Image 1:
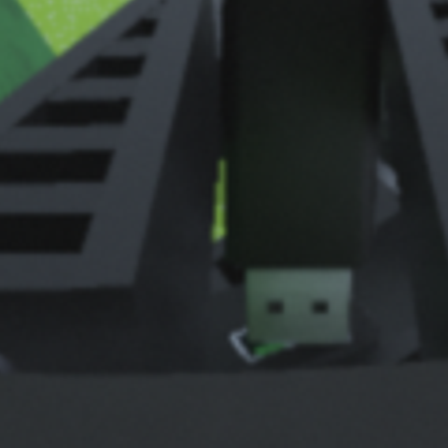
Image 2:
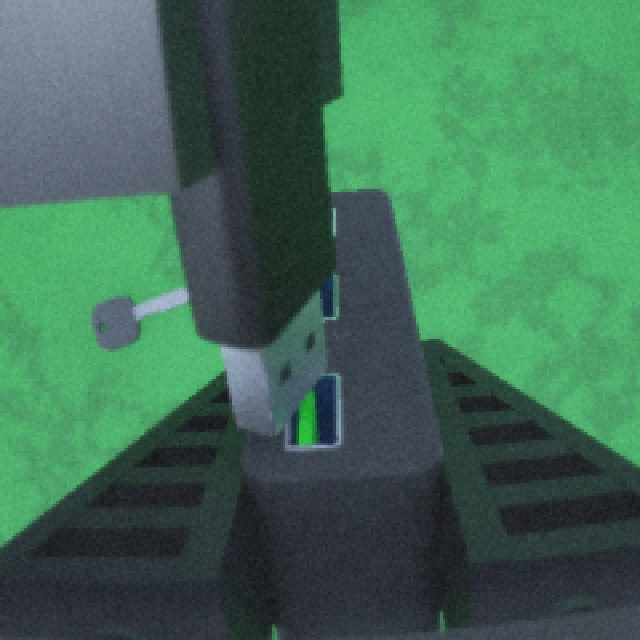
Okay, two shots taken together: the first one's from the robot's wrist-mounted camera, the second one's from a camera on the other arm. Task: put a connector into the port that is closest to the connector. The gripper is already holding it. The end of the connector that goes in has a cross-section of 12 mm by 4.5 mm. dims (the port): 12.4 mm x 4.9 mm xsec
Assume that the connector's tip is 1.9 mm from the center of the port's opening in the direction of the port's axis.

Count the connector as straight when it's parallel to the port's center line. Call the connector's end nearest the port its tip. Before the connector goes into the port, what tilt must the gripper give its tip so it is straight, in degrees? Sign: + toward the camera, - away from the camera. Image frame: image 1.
-2°
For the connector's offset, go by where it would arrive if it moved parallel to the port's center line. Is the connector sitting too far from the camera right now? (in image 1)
No
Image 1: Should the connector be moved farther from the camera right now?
Yes
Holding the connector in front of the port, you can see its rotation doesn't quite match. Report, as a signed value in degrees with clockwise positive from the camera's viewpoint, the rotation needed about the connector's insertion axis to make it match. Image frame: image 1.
-26 degrees
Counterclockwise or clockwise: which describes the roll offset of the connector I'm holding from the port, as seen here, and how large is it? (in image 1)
Clockwise, 26°.
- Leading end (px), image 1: (297, 332)
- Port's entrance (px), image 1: (287, 330)
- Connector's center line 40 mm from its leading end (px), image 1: (301, 30)
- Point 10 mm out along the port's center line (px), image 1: (280, 268)
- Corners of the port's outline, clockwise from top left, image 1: (233, 336), (323, 303), (341, 324), (250, 359)
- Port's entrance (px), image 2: (313, 409)
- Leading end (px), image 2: (284, 396)
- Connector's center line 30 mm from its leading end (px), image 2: (245, 119)
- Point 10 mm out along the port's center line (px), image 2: (304, 326)
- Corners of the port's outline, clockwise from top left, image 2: (292, 378), (336, 375), (338, 444), (288, 447)
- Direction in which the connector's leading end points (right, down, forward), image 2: [0.07, 0.85, 0.52]
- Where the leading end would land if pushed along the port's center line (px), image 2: (286, 411)
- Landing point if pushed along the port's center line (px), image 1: (298, 343)
